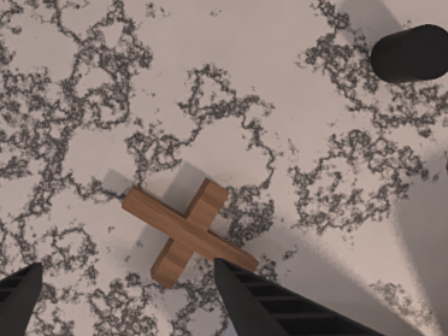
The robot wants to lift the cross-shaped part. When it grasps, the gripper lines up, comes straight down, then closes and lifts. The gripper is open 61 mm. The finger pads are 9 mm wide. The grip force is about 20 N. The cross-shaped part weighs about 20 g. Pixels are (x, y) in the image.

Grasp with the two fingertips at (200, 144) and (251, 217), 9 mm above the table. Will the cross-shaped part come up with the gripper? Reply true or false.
false
